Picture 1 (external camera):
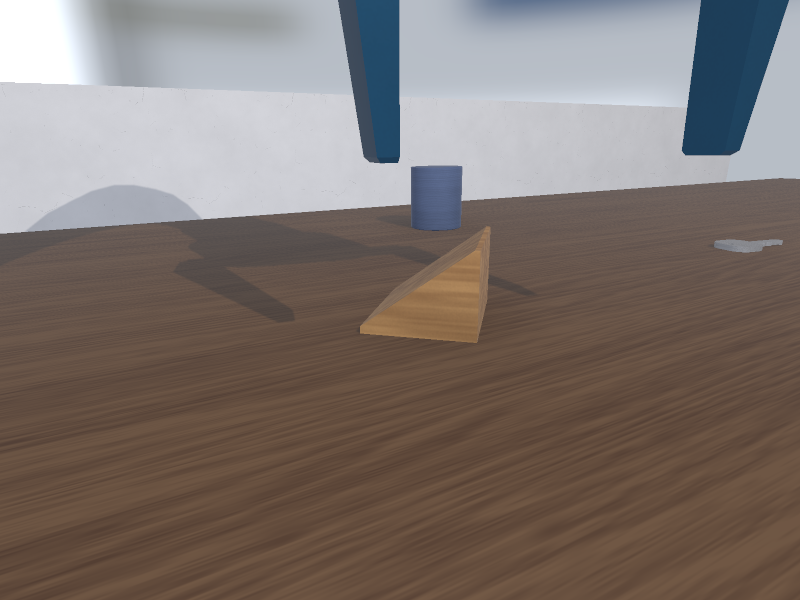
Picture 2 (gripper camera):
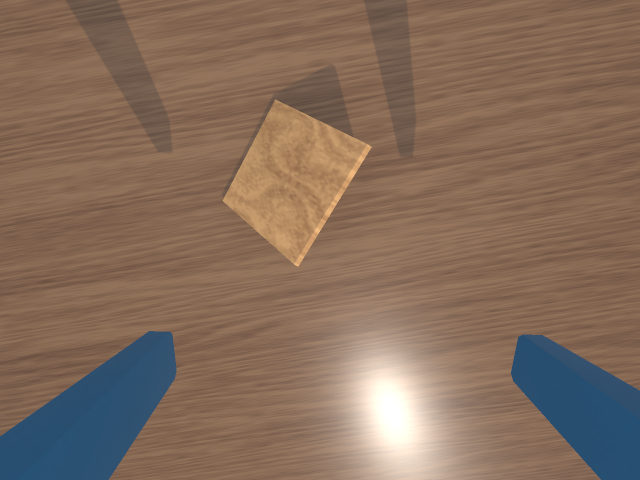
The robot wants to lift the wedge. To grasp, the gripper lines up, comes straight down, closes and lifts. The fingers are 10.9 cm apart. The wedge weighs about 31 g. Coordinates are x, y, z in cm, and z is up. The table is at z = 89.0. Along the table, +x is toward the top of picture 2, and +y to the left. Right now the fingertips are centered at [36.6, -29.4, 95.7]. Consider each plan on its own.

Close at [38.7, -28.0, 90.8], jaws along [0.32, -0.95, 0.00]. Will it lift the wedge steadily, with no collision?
No

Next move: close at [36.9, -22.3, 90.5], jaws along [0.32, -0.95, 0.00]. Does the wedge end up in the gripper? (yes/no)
no

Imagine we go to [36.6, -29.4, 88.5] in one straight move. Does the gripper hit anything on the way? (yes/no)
yes

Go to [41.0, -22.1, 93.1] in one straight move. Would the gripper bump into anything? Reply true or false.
false

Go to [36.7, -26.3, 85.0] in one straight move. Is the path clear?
No
